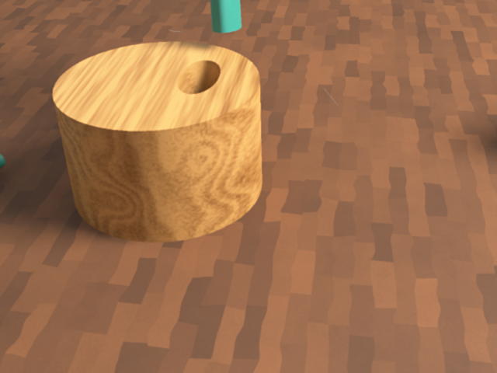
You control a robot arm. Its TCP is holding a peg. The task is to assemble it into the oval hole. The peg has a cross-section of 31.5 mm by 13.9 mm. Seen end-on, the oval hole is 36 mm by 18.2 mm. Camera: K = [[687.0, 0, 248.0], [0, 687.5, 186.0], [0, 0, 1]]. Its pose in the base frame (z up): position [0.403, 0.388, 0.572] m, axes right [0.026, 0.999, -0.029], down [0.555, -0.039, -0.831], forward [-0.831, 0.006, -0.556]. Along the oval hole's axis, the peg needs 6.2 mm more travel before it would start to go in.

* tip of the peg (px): (227, 28)
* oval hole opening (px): (199, 76)
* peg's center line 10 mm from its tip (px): (225, 7)
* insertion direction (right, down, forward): [0.03, 0.83, 0.56]
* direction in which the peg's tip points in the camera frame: [0.06, 0.94, 0.35]
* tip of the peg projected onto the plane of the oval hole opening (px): (227, 40)
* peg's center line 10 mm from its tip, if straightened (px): (226, 8)
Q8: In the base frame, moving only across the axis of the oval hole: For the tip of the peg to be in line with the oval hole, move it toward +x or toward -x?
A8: +x
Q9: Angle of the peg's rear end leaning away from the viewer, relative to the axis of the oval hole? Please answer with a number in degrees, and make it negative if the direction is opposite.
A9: 13.5
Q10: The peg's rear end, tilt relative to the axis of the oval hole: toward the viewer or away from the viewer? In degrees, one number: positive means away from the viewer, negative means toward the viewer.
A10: 13.5
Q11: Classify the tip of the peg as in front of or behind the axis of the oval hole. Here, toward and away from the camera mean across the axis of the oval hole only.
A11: behind
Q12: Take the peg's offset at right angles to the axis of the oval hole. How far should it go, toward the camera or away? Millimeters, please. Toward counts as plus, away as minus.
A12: +40.8 mm
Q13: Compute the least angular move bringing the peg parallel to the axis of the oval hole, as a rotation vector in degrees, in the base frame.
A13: [-1, 13, 0]
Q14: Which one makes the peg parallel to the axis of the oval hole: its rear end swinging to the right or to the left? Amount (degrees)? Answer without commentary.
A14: right, 0.8°
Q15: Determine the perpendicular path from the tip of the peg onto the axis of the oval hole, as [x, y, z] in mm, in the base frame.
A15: [41.3, -12.7, 0.0]
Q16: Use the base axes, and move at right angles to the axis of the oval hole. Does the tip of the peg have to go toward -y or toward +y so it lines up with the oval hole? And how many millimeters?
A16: -y, 12.7 mm
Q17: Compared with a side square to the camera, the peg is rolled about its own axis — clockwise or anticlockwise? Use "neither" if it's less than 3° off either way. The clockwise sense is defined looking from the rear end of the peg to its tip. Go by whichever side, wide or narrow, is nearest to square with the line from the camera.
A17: clockwise
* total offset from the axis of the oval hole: 43.2 mm
